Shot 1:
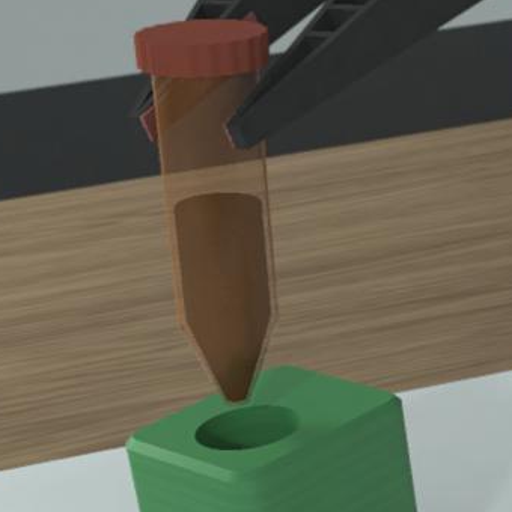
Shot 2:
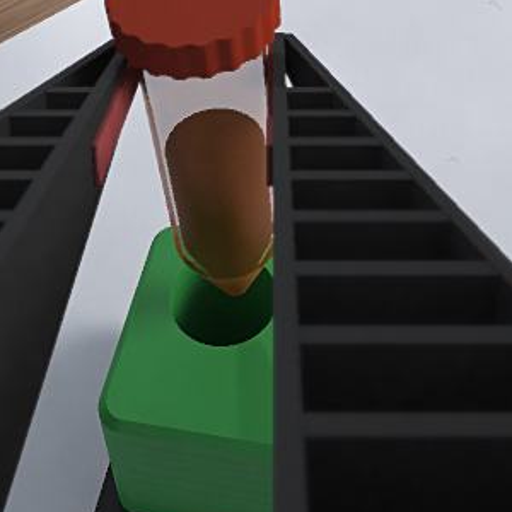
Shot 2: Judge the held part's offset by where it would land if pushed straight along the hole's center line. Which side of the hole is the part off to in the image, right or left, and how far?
Right, 2.5 mm
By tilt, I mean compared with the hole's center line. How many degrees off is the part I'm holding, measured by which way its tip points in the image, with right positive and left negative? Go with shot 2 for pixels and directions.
3°
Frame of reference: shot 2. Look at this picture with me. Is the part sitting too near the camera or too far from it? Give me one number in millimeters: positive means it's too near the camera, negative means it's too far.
+1.0 mm
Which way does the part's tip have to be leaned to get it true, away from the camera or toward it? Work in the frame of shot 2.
Toward
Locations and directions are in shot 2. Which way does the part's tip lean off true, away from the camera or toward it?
Away
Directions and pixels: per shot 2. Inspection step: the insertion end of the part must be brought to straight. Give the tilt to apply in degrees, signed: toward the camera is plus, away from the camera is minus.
3°
